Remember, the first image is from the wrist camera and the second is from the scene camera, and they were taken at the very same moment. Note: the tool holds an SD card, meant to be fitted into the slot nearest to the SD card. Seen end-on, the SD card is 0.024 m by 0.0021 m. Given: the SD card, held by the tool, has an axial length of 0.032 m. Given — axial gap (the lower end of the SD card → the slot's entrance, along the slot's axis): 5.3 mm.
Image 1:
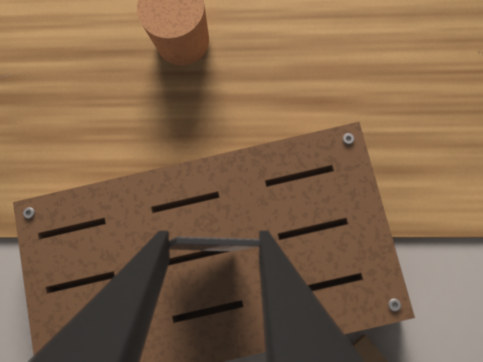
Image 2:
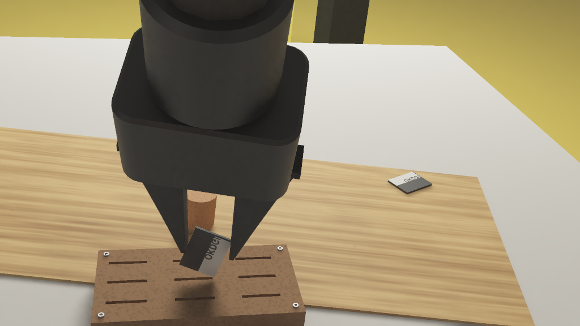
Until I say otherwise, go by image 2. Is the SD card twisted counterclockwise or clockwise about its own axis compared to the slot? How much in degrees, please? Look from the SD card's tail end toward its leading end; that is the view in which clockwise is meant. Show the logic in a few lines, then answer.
Across its leading end, its midline runs from (179, 263) to (214, 276)
Matched to the slot, that would run from (178, 266) to (214, 273)
So it's rolled about 13° clockwise
Final answer: 13 degrees clockwise
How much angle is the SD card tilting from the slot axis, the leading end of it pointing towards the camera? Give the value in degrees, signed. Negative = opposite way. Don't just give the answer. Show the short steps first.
Leading end at (197, 270)
30 mm back along its center line: (212, 236)
If it were straight, that would be at (198, 231)
The difference has a component of 2.2 px closer to the camera
At about 0.94 px/mm, that's 2.2 / 0.94 = 2.3 mm
Its tail end leans asin(2.3 / 30) = 4° that way, so its leading end points farther from the camera
Final answer: -4
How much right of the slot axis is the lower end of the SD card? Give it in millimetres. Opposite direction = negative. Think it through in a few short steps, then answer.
Leading end at (197, 270), slot at (193, 278)
Gap along the axis ≈ 5.3 mm
Pushed straight in, it lands at (196, 276)
Its miss has a component of 3.3 px right
Scale that way ≈ 1.58 px/mm
Offset = 3.3 / 1.58 = 2.1 mm
Final answer: 2.1
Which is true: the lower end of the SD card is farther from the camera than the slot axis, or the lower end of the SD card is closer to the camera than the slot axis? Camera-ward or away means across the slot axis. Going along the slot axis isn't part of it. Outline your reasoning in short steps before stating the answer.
Leading end at (197, 270), slot at (193, 278)
Gap along the axis ≈ 5.3 mm
Pushed straight in, it lands at (196, 276)
Its miss has a component of 2.1 px farther from the camera
Scale that way ≈ 1.0 px/mm
Offset = 2.1 / 1.0 = 2.1 mm
Final answer: Farther
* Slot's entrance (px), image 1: (196, 255)
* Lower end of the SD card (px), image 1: (199, 247)
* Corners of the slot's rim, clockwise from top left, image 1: (161, 260), (229, 244), (231, 251), (162, 267)
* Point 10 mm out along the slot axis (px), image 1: (191, 253)
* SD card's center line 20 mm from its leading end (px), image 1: (211, 243)
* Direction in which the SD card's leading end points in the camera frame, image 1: [-0.25, 0.17, 0.95]
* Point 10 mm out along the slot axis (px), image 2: (193, 266)
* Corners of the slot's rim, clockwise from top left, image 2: (174, 278), (212, 276), (212, 279), (174, 280)
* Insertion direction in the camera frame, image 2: [-0.09, 0.87, 0.48]
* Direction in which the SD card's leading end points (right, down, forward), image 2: [-0.39, 0.78, 0.49]
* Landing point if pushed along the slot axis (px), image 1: (201, 248)
